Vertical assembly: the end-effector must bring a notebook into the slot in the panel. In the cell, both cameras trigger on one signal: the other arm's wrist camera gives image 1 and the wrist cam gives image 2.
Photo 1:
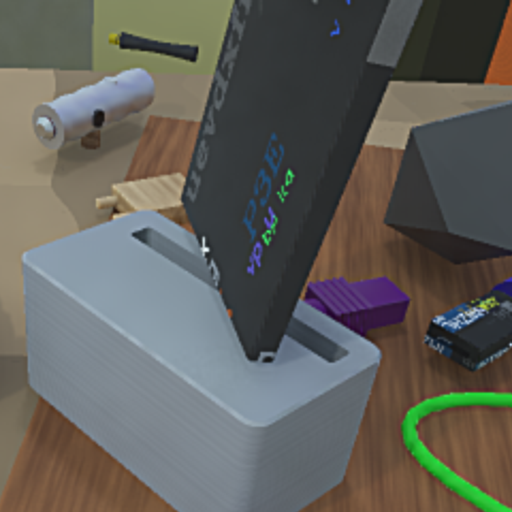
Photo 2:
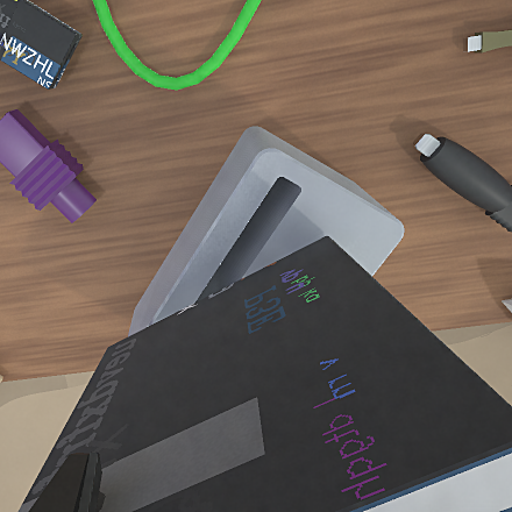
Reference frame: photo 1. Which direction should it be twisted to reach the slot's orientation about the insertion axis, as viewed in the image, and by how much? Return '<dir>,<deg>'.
counterclockwise,30.0
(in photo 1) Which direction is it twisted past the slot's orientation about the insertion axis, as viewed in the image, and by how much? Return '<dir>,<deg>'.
clockwise,30.0
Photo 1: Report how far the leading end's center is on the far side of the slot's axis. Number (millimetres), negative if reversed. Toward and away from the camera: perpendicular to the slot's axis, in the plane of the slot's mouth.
1.8
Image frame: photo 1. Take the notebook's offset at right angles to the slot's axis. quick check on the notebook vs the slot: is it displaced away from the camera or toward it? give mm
away from the camera, 1.8 mm
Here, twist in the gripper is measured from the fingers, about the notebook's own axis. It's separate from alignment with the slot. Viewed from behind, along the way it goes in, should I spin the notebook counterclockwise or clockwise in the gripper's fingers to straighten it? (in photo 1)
clockwise
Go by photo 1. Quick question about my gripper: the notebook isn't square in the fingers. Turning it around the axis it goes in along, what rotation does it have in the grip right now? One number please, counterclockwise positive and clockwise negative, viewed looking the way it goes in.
28.1°
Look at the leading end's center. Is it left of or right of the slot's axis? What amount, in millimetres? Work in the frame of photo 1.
4.1 mm left
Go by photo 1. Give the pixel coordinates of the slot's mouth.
[232, 289]
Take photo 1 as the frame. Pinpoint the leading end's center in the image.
[221, 272]
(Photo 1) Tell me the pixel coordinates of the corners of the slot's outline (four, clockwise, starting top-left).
[128, 234], [149, 226], [351, 352], [331, 364]
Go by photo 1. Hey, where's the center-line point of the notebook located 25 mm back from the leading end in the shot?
[246, 199]
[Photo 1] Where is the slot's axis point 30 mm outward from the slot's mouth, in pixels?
[245, 199]
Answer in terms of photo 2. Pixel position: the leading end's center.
[217, 303]
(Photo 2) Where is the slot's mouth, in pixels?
[220, 287]
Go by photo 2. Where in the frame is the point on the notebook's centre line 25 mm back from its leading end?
[216, 330]
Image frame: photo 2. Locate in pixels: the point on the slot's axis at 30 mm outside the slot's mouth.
[224, 331]
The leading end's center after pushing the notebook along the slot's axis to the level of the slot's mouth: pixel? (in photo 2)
[217, 297]
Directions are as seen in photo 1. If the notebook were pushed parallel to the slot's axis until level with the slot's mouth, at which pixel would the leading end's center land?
[220, 284]
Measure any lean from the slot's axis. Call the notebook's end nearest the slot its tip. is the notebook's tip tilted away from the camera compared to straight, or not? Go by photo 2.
yes
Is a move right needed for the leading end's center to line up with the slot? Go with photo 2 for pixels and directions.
Yes
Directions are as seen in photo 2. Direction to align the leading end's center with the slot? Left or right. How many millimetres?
1.4 mm right
